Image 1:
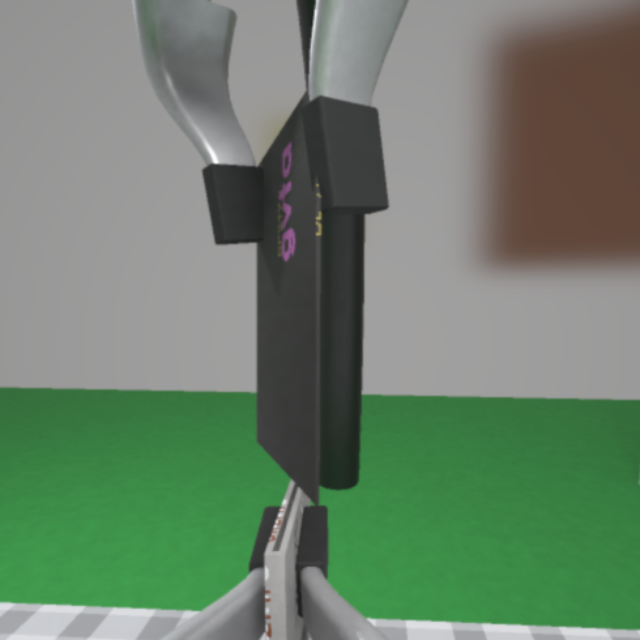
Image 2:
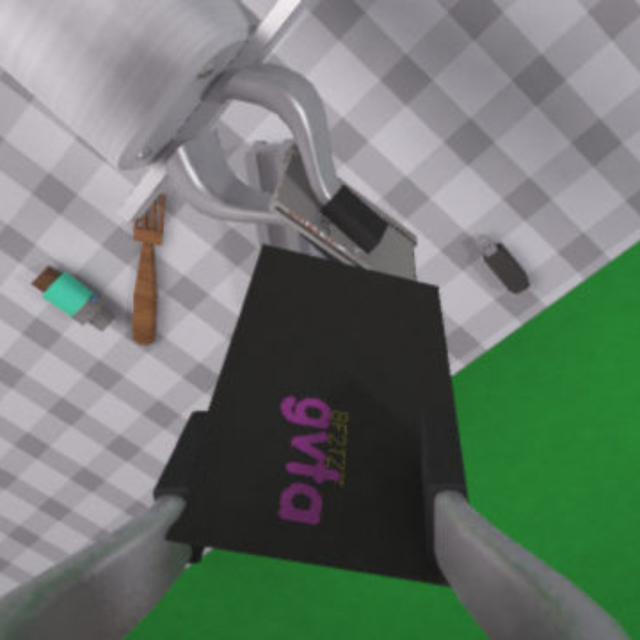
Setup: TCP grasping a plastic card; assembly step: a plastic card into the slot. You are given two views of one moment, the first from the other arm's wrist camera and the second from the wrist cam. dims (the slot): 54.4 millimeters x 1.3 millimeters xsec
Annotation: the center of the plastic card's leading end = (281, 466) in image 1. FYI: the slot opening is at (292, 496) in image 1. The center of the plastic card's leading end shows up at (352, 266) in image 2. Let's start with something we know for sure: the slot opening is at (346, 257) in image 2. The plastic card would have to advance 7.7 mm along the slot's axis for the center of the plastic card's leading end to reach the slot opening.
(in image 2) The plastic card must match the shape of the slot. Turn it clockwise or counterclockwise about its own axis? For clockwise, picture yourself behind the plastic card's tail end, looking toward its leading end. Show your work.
Across its leading end, its midline runs from (267, 245) to (433, 285)
Matched to the slot, that would run from (282, 217) to (416, 310)
So it's rolled about 24° counterclockwise
=> clockwise
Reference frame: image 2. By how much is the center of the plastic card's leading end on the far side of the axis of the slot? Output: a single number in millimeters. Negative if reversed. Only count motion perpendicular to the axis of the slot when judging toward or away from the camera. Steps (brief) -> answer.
Image 2: leading end at (352, 266), slot at (346, 257)
Image 1: leading end at (281, 466), slot at (292, 496)
Let g be the gap along the axis, d the offset away from image 2's camera, and s the offset to the right in image 2
s ≈ 1.9 mm
In image 2 it looks 2.3 mm out along the axis: 0.55 g + 0.84 d - 0.01 s = 2.3
In image 1 it looks 7.3 mm out along the axis: 0.93 g + 0.17 d + 0.33 s = 7.3
Solving: g = 7.6 mm, d = -2.2 mm
=> -2.2
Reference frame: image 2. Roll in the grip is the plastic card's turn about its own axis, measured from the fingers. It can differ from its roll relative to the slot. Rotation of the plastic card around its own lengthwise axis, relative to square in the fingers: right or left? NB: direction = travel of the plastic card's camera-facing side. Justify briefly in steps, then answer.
Across its leading end, its midline runs from (267, 245) to (433, 285)
Square in the fingers, that would run from (265, 267) to (438, 264)
So it's rolled about 18° right
=> right
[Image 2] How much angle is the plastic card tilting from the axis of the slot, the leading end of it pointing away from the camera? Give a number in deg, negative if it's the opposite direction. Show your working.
If it were straight, the plastic card would be seen about 34° from end-on
It's seen about 35° from end-on
Its tail end leans 35 - 34 = 1° farther from the camera, so its leading end points closer to the camera
=> -1
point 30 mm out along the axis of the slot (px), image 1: (290, 381)
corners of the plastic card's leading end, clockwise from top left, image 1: (257, 443), (260, 443), (317, 502), (313, 503)
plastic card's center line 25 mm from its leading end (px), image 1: (281, 370)
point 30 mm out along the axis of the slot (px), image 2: (340, 320)
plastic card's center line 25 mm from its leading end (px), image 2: (347, 322)
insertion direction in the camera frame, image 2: [-0.01, -0.44, 0.90]
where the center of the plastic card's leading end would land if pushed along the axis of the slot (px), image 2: (353, 252)
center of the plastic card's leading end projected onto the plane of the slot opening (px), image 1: (281, 496)
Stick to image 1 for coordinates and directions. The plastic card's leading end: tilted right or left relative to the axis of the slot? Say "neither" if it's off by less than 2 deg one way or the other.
neither
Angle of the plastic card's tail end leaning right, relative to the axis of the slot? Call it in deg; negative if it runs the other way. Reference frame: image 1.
1
